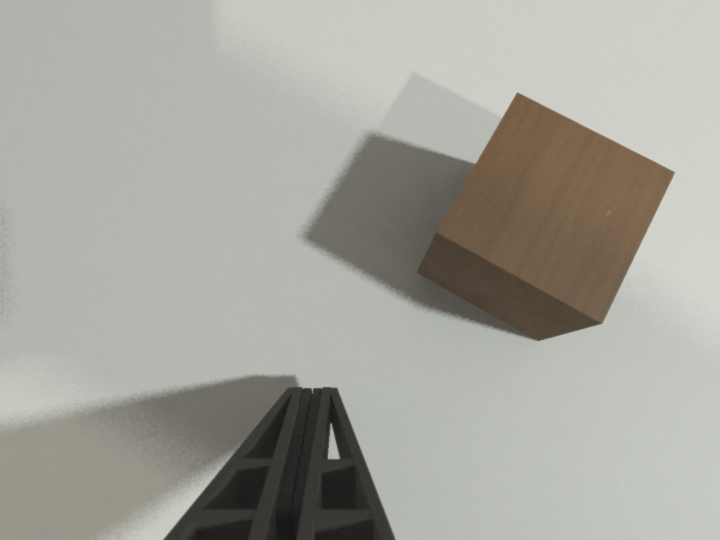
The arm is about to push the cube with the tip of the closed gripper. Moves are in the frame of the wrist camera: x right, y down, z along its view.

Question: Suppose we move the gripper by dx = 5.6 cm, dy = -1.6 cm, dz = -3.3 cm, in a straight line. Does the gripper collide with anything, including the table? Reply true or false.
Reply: false
